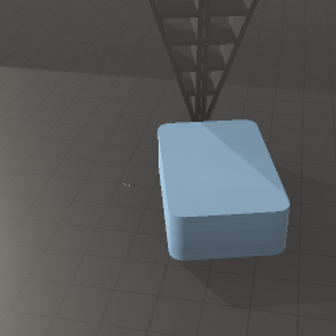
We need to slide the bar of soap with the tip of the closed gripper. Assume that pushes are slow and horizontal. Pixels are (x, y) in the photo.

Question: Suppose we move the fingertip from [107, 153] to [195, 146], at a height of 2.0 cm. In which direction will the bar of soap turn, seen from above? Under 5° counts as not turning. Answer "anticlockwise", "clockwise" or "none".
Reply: clockwise
